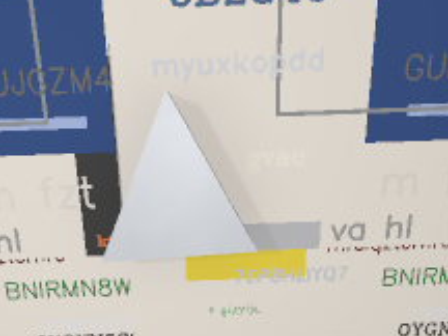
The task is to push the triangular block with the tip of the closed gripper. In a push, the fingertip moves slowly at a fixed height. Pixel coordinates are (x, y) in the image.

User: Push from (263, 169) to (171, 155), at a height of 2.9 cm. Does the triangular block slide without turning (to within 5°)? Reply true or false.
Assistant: false
